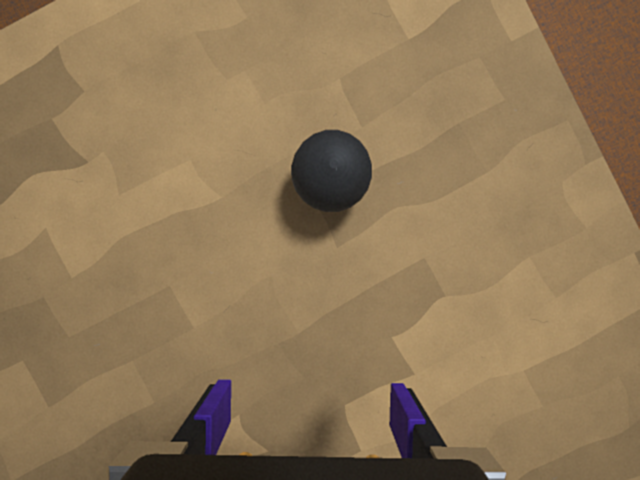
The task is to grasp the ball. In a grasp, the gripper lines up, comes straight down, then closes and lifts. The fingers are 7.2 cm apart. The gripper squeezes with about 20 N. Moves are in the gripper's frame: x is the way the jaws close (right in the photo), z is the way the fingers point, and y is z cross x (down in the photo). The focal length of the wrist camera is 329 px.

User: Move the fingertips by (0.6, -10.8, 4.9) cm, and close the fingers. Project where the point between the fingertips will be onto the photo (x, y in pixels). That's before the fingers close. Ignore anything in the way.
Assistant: (326, 180)

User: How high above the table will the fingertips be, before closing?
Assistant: 2.9 cm

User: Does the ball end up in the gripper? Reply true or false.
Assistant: true
